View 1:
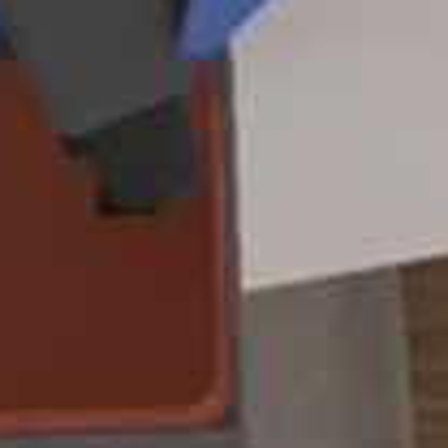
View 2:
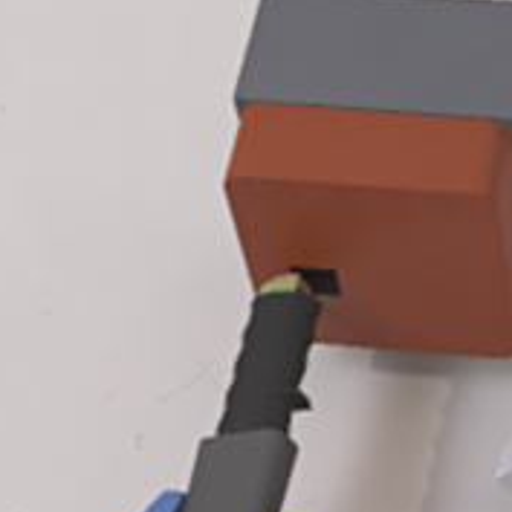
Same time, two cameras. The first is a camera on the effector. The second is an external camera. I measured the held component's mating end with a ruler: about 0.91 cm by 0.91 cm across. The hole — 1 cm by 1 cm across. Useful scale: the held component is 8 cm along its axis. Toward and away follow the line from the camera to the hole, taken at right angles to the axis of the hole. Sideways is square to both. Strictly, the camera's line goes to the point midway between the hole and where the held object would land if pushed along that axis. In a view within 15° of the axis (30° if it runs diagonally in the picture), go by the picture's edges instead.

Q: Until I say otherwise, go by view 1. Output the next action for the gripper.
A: Twist the held component 22° clockwise, as seen from its rear end. Move the held component 4 mm left and 2 mm away from the camera. Then guide it straight in.
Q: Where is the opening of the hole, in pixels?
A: [127, 186]
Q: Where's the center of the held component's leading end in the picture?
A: [155, 184]
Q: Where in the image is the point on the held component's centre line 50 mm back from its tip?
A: [108, 55]
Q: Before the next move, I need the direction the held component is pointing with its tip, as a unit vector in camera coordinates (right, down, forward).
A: [0.12, 0.34, 0.93]
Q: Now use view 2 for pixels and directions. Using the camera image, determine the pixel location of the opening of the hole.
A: [315, 281]
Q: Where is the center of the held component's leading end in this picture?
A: [293, 282]
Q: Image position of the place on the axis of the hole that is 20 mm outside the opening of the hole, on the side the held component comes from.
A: [296, 358]
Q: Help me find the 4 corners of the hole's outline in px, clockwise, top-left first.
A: [289, 266], [334, 270], [341, 296], [296, 292]
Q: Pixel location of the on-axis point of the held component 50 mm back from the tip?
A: [240, 479]
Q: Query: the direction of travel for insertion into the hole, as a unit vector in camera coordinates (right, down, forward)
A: [0.11, -0.80, 0.59]
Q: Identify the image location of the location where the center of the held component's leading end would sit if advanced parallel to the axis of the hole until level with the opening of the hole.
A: [293, 279]
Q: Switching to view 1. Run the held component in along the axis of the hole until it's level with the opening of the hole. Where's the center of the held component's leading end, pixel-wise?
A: [155, 185]
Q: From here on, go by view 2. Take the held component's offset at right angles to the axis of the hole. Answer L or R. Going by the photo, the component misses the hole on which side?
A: L
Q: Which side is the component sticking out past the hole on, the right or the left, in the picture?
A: left
